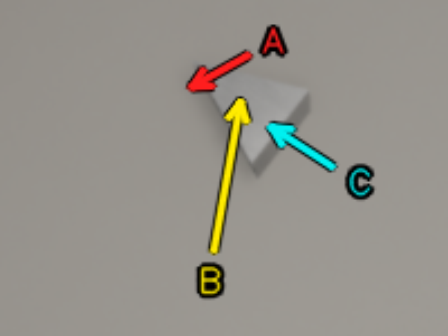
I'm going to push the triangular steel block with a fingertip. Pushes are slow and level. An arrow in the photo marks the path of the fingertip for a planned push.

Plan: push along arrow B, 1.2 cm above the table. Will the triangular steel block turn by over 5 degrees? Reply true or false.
true
